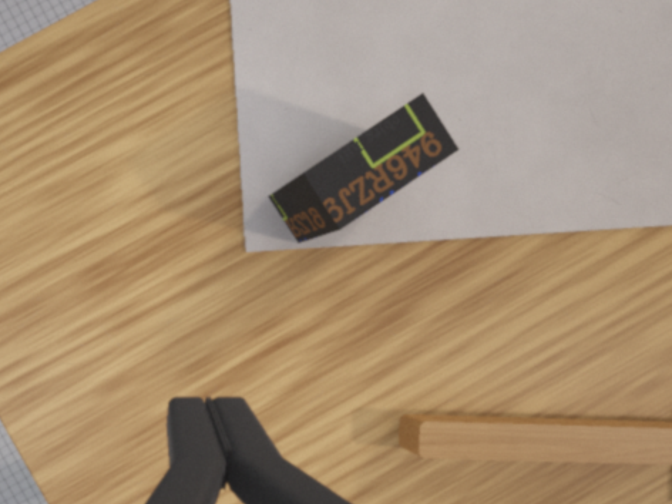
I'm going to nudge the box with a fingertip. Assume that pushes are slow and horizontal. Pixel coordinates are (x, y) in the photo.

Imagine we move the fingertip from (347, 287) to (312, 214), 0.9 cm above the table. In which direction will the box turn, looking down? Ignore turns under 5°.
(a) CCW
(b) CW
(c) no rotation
b
